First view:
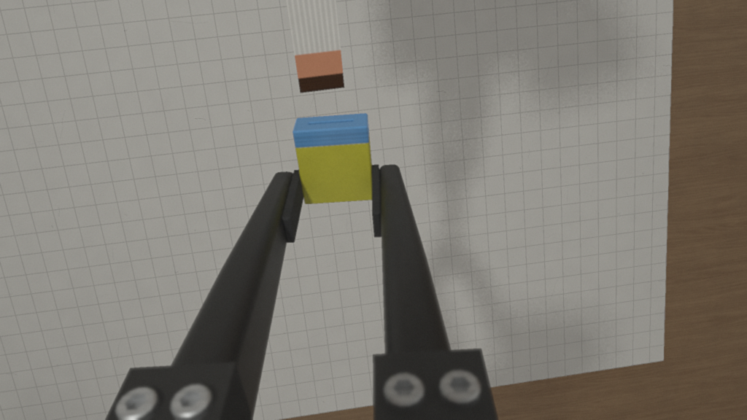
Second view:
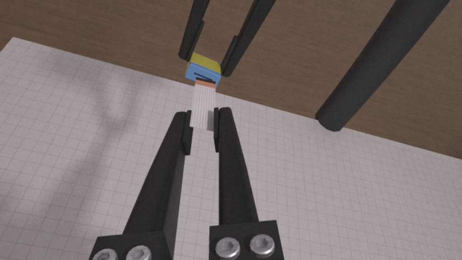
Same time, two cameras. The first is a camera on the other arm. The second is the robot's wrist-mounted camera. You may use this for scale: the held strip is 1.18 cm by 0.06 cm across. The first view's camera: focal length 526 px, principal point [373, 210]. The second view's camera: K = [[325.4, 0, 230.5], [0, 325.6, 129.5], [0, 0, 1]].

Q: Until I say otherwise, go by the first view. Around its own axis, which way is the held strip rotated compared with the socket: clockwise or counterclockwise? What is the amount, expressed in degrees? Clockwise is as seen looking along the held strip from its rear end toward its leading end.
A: Counterclockwise, 9°

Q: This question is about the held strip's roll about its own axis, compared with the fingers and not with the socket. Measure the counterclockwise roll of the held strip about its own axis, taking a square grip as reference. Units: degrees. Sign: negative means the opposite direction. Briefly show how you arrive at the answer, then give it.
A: Across its leading end, its midline runs from [300, 92] to [344, 87]
Square in the fingers, that would run from [302, 95] to [342, 84]
So it's rolled about 21° clockwise
Answer: -21

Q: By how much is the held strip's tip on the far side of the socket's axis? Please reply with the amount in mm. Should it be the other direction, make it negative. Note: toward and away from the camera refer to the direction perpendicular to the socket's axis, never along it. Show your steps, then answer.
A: The first view: leading end at [322, 90], socket at [330, 121]
The second view: leading end at [205, 79], socket at [202, 77]
Let g be the gap along the axis, d the offset away from the first view's camera, and s the offset to the right in the first view
s ≈ -1.2 mm
In the first view it looks 8.5 mm out along the axis: 0.92 g + 0.4 d = 8.5
In the second view it looks 1.3 mm out along the axis: 0.38 g + 0.91 d - 0.18 s = 1.3
Solving: g = 10.7 mm, d = -3.3 mm
Answer: -3.3

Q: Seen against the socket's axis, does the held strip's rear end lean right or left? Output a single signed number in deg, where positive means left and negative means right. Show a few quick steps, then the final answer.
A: Leading end at [322, 90]
20 mm back along its center line: [312, 11]
If it were straight, that would be at [312, 11]
The difference has a component of 0.3 px right
At about 4.1 px/mm, that's 0.3 / 4.1 = 0.1 mm
Its rear end leans asin(0.1 / 20) = 0° that way
Answer: 0

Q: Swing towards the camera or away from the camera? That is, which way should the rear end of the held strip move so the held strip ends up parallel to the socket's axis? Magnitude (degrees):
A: 0°
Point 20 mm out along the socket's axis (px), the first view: [321, 50]
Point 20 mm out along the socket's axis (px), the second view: [201, 90]
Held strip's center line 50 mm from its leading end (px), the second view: [202, 122]
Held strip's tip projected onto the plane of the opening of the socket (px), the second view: [206, 72]
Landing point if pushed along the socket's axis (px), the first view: [327, 127]
